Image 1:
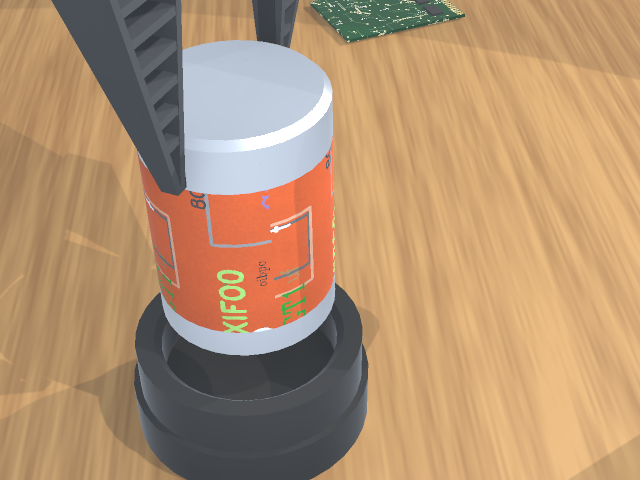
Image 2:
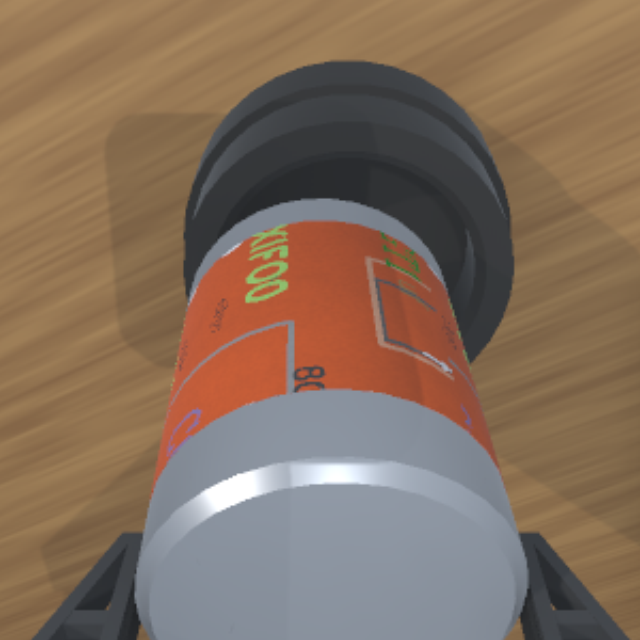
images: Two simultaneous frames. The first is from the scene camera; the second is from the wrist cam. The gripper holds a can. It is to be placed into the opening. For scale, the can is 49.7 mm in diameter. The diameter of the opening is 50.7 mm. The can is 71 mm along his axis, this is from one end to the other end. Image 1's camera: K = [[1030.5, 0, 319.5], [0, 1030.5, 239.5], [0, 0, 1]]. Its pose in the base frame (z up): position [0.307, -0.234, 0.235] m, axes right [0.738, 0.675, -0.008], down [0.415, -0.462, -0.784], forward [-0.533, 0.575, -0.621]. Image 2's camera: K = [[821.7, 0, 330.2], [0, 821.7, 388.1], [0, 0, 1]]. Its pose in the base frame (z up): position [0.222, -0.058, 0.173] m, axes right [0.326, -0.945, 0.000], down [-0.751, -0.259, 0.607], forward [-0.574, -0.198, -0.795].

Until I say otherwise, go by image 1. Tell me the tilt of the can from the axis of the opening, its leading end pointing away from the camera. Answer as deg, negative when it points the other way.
2

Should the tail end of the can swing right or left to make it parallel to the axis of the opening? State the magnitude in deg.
right, 1°

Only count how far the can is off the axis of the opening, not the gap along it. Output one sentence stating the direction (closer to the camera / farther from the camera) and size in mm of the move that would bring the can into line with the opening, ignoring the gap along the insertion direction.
Move it 6.3 mm closer to the camera.

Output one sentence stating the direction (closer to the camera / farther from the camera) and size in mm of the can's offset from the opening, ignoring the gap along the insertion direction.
The can is 6.3 mm farther from the camera.

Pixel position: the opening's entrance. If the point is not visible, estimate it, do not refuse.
x=249, y=330

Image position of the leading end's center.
x=249, y=297

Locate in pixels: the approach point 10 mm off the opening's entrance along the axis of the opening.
x=247, y=304

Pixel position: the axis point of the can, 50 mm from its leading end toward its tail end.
x=237, y=156

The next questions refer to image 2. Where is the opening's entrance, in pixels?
x=348, y=284

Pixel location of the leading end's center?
x=318, y=313

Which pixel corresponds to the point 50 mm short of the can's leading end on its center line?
x=327, y=496

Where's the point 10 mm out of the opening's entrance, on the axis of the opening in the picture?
x=349, y=311

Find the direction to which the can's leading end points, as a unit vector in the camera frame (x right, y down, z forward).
[-0.04, -0.60, 0.80]

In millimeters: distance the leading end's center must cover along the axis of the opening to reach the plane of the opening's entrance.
7.2 mm

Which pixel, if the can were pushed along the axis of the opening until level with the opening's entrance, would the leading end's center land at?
x=319, y=294

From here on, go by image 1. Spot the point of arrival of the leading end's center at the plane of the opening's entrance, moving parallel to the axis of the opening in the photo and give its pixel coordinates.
x=250, y=315

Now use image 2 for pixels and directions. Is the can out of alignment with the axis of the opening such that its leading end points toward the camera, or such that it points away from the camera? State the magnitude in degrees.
0°
